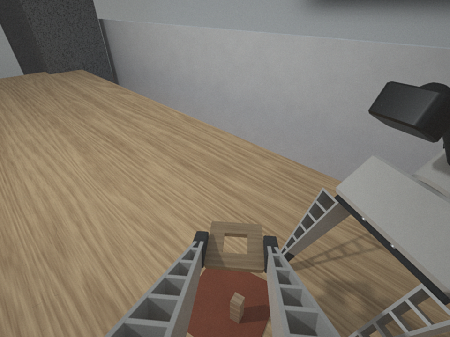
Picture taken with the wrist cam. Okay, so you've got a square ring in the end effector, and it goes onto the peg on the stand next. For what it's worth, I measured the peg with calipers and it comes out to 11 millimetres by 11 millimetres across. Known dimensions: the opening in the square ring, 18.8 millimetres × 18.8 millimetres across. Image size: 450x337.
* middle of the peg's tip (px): (237, 299)
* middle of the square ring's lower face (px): (235, 246)
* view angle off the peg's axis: 26.4°
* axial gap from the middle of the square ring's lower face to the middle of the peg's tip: 8.72 cm
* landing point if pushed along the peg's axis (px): (233, 301)
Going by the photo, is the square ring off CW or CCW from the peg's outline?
It's off 25.0° CCW.
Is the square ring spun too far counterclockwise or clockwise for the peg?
Counterclockwise
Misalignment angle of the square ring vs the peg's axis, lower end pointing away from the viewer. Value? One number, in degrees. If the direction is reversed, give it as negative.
-1.4
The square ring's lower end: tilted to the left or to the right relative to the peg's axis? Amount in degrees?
left, 0.7°
